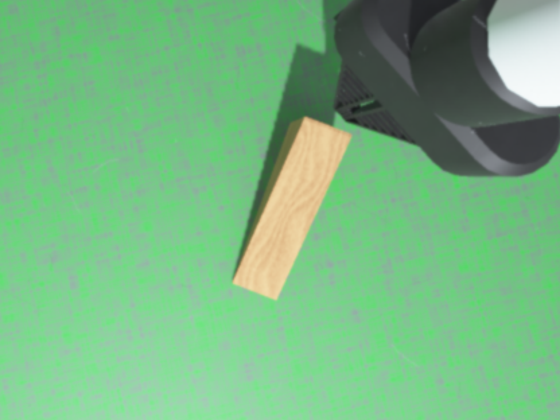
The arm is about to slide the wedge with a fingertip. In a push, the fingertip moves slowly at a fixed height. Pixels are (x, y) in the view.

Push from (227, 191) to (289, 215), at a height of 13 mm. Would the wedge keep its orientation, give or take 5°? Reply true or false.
false
